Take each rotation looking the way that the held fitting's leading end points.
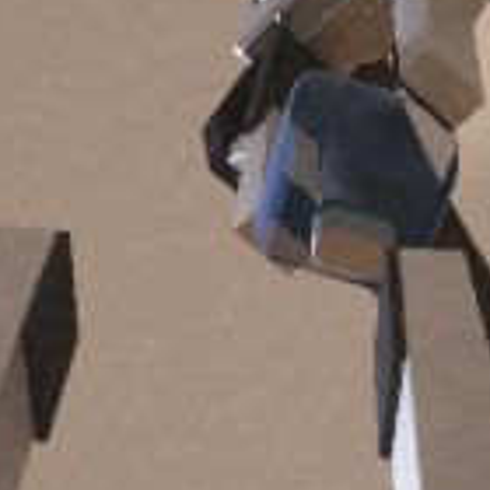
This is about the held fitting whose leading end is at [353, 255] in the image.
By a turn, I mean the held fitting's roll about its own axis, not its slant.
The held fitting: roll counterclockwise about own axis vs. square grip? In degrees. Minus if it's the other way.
-26
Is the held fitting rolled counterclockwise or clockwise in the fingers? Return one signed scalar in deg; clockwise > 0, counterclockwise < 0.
26
